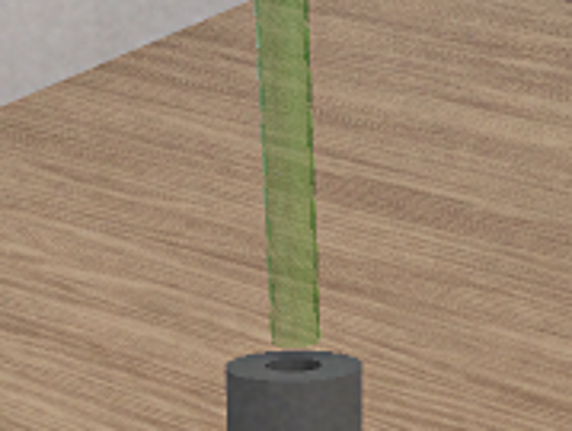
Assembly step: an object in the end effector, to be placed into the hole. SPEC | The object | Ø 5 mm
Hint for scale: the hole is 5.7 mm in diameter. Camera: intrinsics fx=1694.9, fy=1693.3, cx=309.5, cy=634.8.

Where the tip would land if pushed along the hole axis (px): (296, 357)
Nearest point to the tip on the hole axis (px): (293, 348)
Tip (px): (295, 341)

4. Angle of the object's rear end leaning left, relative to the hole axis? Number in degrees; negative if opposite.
1
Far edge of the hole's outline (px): (294, 358)
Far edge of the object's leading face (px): (295, 334)
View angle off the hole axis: 77°

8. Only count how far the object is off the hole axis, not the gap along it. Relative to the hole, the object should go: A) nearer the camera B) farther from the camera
A

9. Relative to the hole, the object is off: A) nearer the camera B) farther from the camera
B

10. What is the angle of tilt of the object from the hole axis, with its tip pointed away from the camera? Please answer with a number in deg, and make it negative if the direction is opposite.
4
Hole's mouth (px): (294, 365)
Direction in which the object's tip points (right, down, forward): [0.04, 0.90, 0.44]
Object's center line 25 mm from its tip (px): (284, 81)
